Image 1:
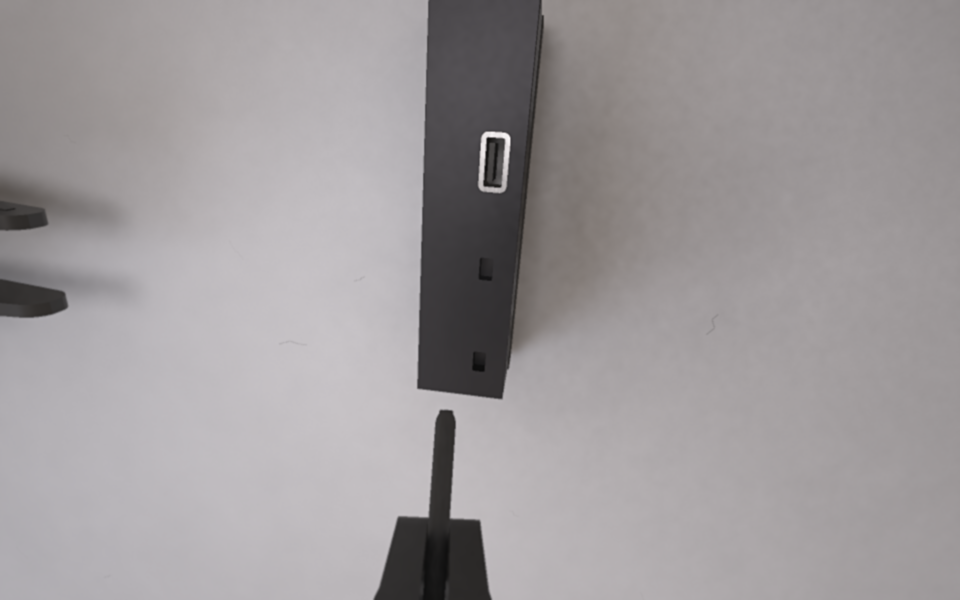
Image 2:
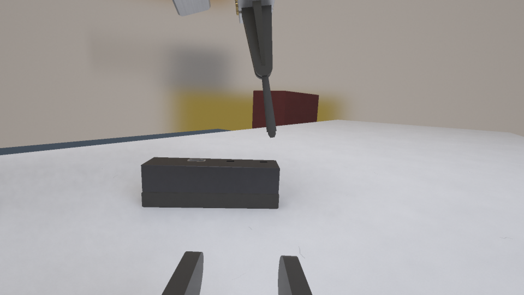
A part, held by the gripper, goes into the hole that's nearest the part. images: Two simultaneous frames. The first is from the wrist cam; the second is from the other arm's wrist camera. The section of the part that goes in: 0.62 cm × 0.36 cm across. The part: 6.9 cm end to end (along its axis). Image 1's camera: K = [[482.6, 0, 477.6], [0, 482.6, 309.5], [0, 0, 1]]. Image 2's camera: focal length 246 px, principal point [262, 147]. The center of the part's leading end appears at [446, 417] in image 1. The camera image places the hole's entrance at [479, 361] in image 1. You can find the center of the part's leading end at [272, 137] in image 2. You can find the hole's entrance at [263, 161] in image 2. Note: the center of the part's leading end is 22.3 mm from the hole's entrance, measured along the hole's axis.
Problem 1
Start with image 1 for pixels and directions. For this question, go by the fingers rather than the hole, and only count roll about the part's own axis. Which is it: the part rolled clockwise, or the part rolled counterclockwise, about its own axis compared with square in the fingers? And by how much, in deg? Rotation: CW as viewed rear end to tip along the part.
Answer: 0°

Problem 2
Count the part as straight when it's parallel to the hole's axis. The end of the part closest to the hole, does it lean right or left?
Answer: It leans left.

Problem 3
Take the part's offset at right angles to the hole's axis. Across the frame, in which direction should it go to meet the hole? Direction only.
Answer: right

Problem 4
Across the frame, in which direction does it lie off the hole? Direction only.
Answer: left

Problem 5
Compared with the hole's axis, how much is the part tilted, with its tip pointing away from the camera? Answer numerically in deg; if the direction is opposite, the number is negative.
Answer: 11

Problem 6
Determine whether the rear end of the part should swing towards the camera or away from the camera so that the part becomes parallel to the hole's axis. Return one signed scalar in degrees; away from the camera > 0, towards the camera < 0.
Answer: 11

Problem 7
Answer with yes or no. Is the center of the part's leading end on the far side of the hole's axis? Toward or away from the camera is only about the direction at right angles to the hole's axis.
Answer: Yes
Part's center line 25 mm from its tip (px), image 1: [442, 465]
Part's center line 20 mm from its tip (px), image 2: [269, 113]
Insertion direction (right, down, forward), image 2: [-0.04, 0.98, 0.18]
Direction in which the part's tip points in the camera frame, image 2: [0.12, 0.99, 0.04]
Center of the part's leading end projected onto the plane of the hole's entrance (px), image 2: [271, 163]
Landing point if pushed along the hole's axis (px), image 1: [459, 378]
